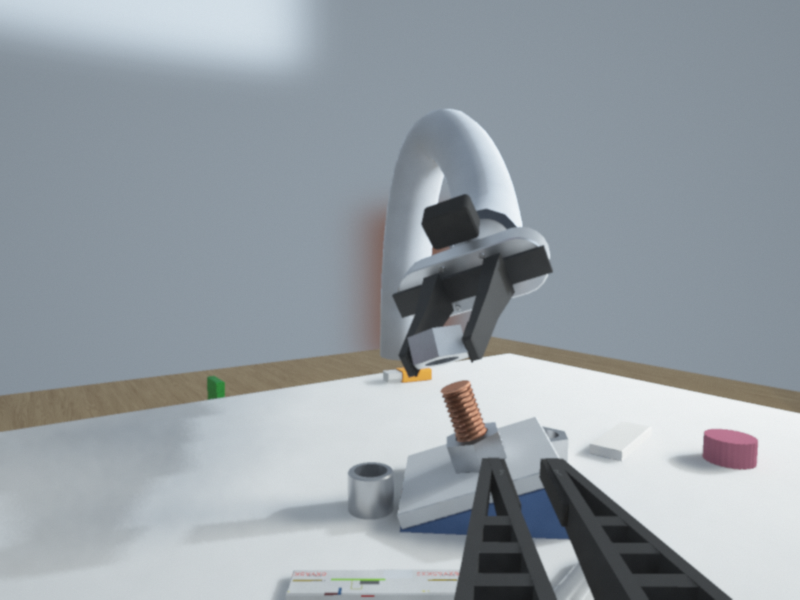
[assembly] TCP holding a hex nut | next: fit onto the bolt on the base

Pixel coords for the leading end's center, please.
(441, 361)
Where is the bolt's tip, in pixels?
(454, 385)
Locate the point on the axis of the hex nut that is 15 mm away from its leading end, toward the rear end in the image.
(436, 337)
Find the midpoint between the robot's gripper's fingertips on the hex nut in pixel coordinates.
(438, 358)
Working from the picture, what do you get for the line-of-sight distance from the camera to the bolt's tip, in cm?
33.3 cm
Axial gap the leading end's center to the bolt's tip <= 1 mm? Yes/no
no
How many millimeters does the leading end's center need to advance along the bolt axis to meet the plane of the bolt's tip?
17.6 mm
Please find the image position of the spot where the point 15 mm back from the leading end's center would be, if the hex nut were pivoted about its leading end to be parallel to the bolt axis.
(433, 337)
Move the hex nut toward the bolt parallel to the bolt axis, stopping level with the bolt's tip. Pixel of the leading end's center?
(451, 388)
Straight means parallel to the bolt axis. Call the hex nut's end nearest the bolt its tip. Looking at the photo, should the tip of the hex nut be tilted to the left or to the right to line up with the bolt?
To the right.
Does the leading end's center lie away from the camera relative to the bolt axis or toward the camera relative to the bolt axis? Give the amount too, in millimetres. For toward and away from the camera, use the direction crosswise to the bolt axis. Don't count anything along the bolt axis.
Unclear from this view: somewhere between 7.0 mm toward and 4.0 mm away. I'd look again from closer, or from another side.
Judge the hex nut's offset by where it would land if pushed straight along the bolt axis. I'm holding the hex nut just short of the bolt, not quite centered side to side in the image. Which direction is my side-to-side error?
Leftward.
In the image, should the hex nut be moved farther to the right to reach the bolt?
Yes
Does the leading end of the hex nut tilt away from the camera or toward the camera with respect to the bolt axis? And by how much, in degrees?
toward, 19 degrees
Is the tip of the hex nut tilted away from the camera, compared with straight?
No
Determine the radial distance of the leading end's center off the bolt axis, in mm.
5.5 mm
